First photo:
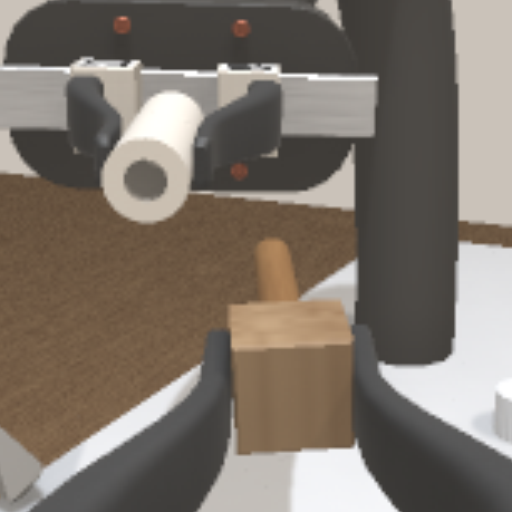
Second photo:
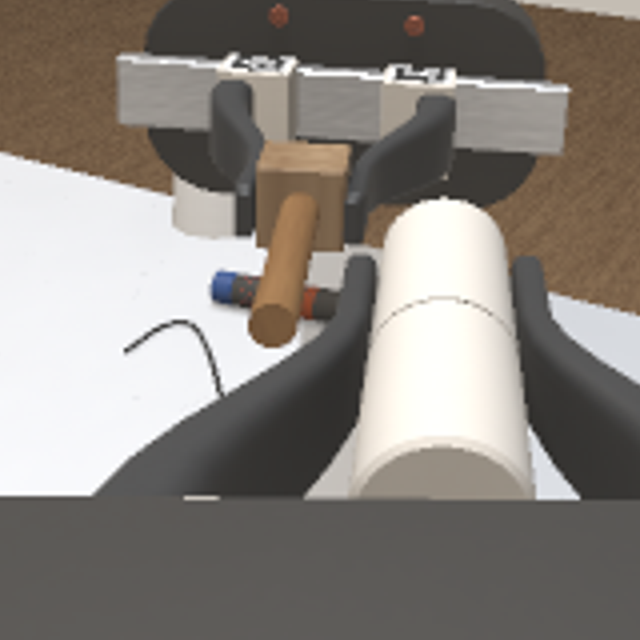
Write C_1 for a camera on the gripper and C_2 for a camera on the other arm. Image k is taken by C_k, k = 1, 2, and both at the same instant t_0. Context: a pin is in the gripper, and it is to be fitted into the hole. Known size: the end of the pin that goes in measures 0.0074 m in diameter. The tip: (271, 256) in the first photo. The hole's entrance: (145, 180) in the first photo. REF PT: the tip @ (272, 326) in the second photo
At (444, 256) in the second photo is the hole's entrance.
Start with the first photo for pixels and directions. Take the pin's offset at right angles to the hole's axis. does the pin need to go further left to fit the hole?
yes
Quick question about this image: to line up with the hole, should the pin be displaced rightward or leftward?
It should be displaced leftward.
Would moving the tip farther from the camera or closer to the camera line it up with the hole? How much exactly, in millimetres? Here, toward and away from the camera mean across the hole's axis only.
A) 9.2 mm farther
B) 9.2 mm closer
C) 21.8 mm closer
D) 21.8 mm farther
B
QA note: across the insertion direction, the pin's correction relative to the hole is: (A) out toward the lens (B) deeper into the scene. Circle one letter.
A
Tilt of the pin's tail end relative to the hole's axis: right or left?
Right
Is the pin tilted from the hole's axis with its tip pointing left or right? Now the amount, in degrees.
2 degrees left
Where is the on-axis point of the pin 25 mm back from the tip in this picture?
(278, 300)
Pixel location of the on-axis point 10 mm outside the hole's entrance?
(139, 193)
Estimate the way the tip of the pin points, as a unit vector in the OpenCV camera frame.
[-0.08, -0.33, 0.94]
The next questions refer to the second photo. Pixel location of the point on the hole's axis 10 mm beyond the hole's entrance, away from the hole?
(444, 230)
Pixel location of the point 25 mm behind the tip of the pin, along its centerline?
(288, 258)
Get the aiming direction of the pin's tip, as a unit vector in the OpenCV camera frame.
[0.03, 0.35, -0.94]
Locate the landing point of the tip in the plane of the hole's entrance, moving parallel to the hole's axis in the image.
(267, 342)
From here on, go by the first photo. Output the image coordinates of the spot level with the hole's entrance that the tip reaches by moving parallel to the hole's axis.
(271, 248)
